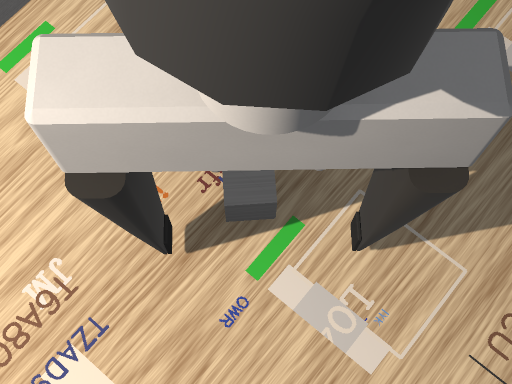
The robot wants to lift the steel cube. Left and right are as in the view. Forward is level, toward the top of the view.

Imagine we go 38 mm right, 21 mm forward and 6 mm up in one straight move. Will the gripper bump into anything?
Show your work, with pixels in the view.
Path of the gripper's tip: [261, 238] to [336, 196]
Height above the table: 12 mm to 19 mm
After 31 mm, a finger hits the steel cube at [223, 191].
Answer: Yes.
